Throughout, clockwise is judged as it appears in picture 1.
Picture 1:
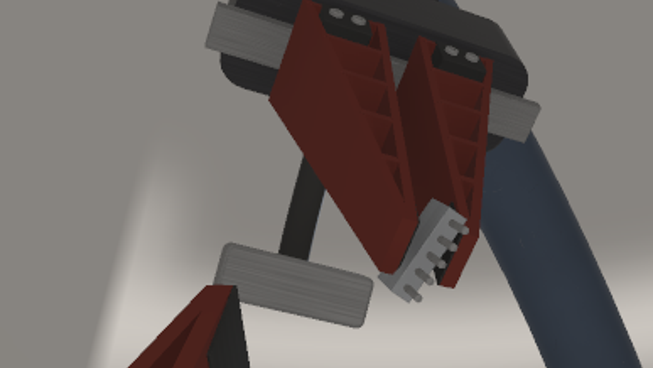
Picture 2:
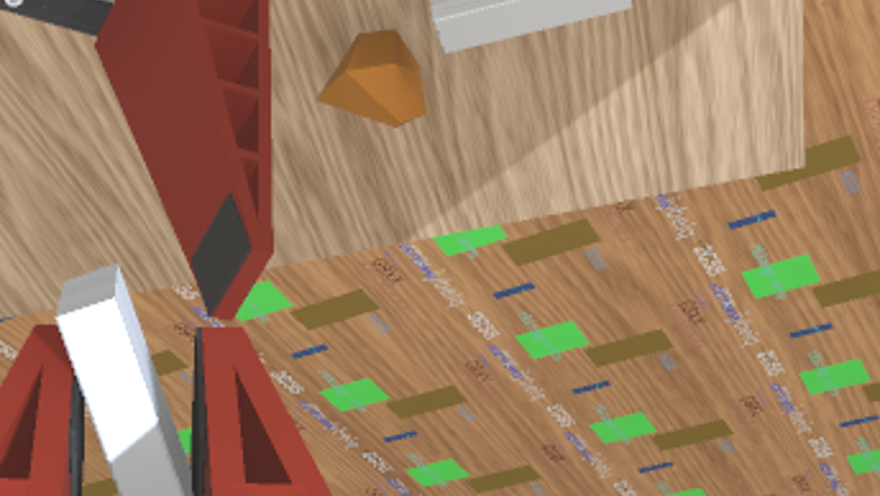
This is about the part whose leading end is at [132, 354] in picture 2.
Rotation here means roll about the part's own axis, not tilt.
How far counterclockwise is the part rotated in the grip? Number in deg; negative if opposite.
-19.7

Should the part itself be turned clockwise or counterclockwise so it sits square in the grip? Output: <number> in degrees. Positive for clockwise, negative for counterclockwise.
-19.7
